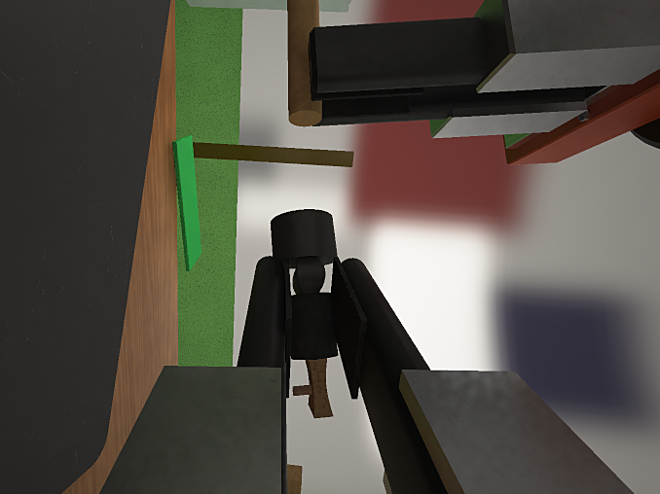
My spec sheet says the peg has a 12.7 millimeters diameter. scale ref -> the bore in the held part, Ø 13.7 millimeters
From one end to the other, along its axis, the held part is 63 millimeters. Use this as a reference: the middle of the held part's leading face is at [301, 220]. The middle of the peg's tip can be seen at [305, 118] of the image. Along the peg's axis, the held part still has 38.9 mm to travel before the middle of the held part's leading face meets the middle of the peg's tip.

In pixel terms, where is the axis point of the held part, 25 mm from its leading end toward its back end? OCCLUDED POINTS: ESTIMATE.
[307, 288]

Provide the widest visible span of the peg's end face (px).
33

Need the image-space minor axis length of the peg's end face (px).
16

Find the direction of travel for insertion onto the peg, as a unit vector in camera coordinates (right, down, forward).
[-0.01, -0.99, 0.14]

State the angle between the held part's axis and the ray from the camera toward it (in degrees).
72

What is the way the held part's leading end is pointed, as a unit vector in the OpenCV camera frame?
[-0.08, -0.96, 0.28]

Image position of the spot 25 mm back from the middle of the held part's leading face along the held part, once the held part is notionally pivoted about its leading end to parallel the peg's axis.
[302, 288]

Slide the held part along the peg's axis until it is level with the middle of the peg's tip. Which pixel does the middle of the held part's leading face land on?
[299, 120]

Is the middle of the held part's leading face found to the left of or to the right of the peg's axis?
left

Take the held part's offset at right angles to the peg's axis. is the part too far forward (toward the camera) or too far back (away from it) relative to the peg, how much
too far back, 1.2 mm

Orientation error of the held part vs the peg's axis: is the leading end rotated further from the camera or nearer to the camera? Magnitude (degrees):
8 deg further

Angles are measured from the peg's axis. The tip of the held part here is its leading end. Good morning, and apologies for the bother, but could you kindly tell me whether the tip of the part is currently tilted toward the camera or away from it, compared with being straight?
Away
